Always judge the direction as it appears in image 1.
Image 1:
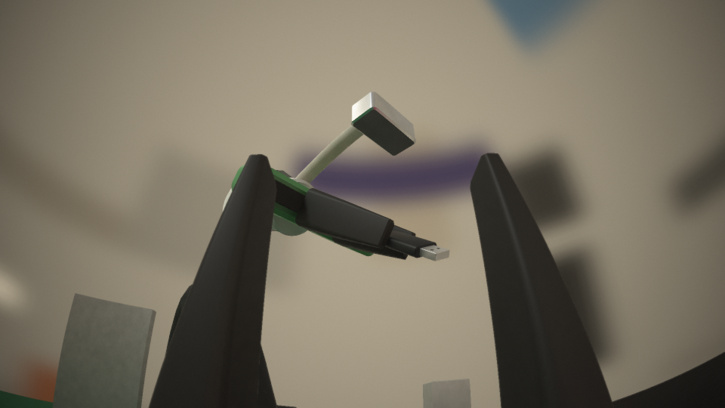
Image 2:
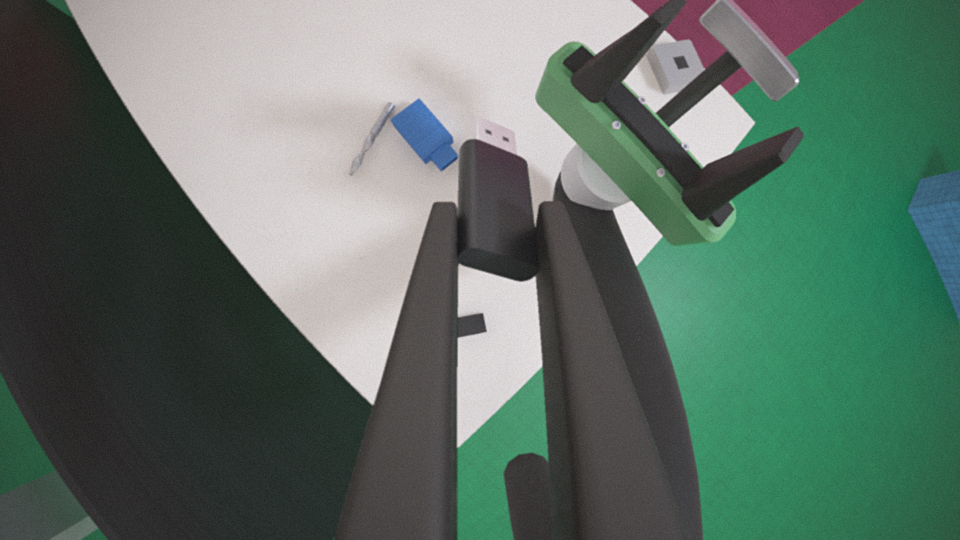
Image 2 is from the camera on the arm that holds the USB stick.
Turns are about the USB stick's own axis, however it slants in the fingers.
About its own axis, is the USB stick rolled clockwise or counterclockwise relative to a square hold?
counterclockwise
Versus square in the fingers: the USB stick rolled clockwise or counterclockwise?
counterclockwise
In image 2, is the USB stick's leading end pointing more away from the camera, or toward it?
away
